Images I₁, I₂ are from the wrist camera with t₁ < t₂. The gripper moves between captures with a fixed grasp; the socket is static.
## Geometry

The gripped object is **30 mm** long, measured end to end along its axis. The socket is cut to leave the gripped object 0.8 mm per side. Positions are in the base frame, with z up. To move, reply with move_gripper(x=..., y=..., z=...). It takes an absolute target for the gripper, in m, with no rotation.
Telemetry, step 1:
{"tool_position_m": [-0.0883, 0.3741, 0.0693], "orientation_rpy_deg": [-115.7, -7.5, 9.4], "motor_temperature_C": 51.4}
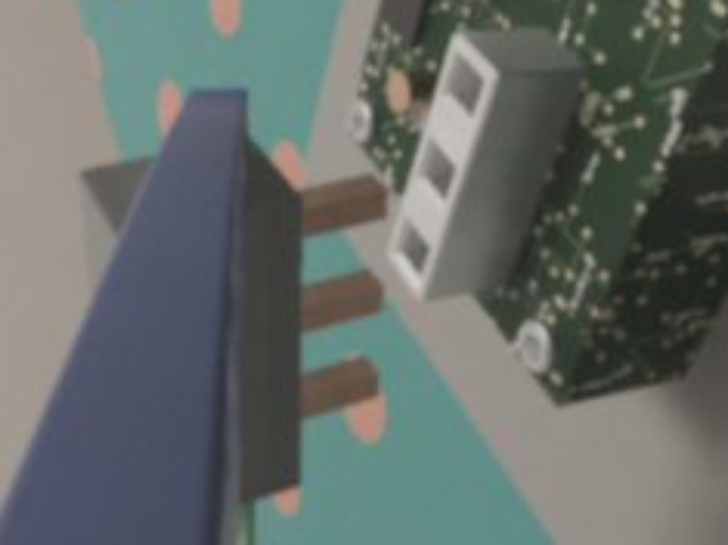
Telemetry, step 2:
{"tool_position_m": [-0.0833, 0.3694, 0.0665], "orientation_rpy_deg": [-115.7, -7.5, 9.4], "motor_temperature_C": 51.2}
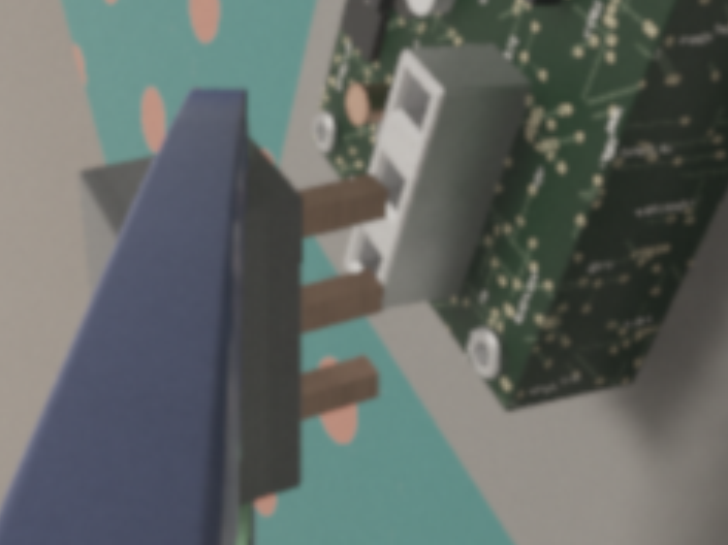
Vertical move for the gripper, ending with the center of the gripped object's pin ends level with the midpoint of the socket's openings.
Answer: move_gripper(x=-0.0833, y=0.3694, z=0.0564)
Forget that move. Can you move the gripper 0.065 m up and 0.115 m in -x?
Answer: move_gripper(x=-0.1983, y=0.3694, z=0.1315)
